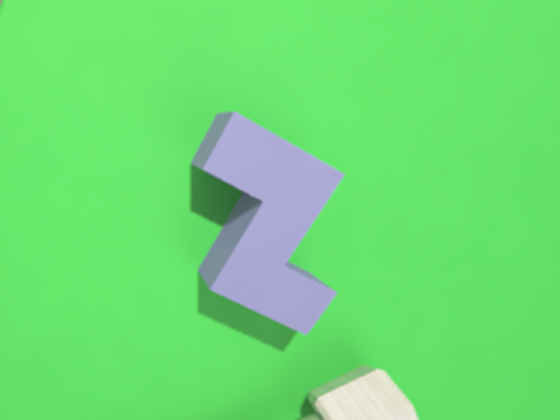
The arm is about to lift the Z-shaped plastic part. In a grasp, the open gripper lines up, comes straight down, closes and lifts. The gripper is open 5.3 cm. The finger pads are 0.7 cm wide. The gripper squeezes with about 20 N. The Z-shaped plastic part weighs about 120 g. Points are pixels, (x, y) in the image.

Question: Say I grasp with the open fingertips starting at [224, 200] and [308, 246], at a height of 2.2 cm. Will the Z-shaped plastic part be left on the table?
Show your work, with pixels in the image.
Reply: Way in: clear.
The fingers overlap it by 1.0 cm from their tips.
Width at the pads: 2.7 cm
Once gripped, the pads press on it head-on.
Weight: about 120 g
Center of mass: [263, 227], 0.3 cm horizontally from the middle of where it's gripped
The pads can hold that.
Answer: No.
